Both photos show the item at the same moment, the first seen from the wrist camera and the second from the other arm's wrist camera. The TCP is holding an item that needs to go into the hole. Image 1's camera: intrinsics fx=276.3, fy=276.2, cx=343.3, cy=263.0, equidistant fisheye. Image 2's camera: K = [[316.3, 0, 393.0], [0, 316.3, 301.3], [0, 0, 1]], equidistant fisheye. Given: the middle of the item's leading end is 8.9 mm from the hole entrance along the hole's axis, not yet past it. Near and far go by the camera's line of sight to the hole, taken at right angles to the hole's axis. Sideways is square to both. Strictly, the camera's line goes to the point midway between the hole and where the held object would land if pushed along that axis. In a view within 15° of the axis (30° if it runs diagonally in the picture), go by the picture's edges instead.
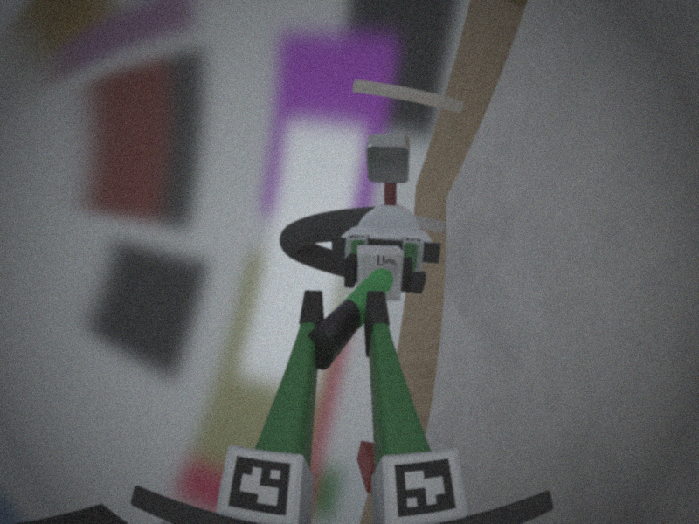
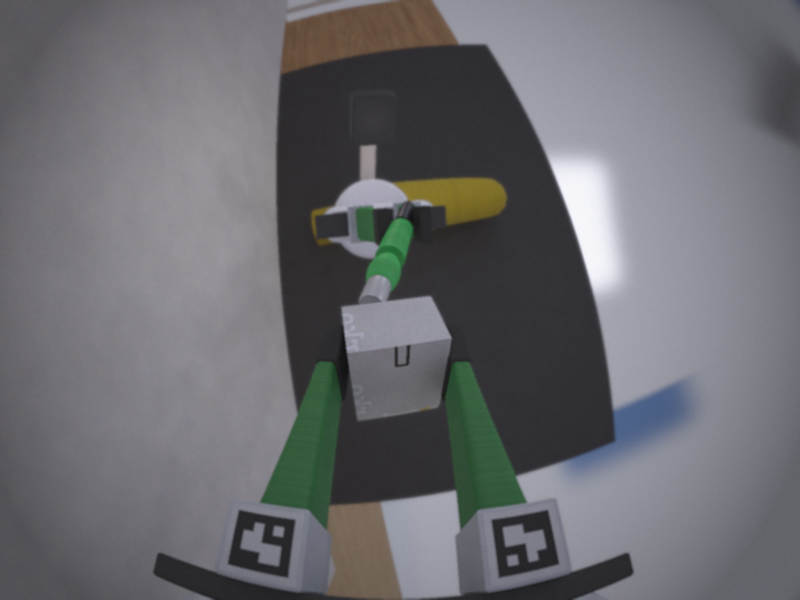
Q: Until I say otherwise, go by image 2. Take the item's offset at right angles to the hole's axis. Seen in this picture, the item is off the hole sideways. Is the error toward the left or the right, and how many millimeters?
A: Toward the right, 1 mm
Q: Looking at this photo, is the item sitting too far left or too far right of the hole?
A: It's sitting too far right.
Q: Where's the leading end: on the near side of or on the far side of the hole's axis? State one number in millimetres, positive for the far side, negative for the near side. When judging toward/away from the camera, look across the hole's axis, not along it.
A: 0
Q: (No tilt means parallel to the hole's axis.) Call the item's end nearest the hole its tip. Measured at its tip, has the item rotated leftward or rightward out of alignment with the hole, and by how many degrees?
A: Leftward, 22°
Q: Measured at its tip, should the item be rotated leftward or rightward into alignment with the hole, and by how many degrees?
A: Rightward, 22°
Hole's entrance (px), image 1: [389, 266]
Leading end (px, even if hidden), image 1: [389, 270]
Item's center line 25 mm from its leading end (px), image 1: [378, 284]
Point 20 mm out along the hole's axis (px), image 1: [394, 276]
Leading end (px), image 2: [371, 305]
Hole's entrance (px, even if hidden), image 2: [371, 321]
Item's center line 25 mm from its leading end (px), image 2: [385, 268]
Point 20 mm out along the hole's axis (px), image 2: [363, 287]
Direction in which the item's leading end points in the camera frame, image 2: [-0.18, 0.60, -0.78]
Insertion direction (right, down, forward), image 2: [0.20, 0.59, -0.78]
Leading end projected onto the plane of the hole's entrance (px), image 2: [375, 322]
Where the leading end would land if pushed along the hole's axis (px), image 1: [387, 266]
